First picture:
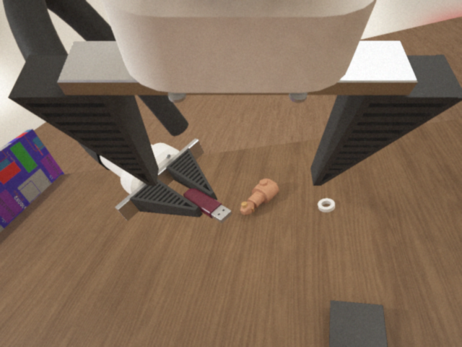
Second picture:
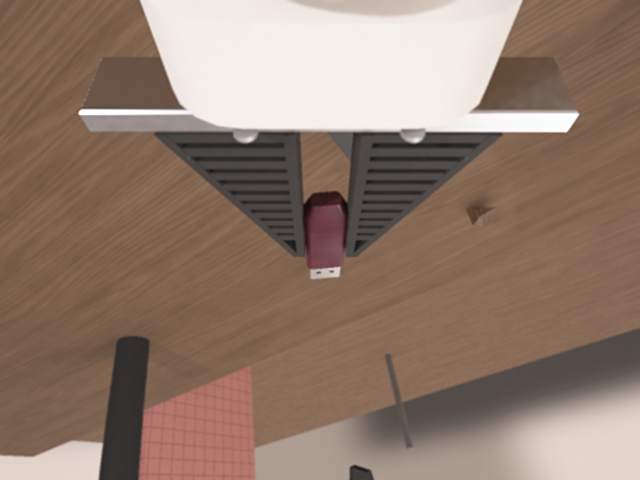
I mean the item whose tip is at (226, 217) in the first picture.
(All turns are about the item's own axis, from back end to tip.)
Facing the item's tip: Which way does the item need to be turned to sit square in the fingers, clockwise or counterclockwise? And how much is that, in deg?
counterclockwise, 5.7°

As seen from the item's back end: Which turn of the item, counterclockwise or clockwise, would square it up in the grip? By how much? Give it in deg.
clockwise, 5.7°

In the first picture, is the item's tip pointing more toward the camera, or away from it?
toward

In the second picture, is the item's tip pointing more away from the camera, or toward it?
away
